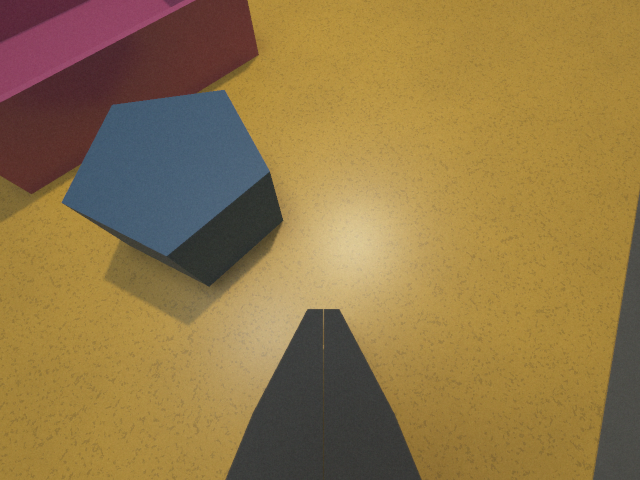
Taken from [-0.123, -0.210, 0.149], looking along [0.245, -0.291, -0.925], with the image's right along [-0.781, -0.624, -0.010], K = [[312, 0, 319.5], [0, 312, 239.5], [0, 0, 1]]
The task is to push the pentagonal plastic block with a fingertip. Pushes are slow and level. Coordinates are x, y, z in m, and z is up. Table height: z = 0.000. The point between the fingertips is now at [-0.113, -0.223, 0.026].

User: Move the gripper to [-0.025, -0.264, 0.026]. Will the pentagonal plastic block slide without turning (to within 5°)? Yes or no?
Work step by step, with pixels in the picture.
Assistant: The push goes from [323, 319] to [234, 140].
In the picture, it goes mostly up.
The center of mass is at [189, 188].
The push's line passes right of the center of mass.
Pushing up, right of the center of mass, turns it counterclockwise.
Answer: No
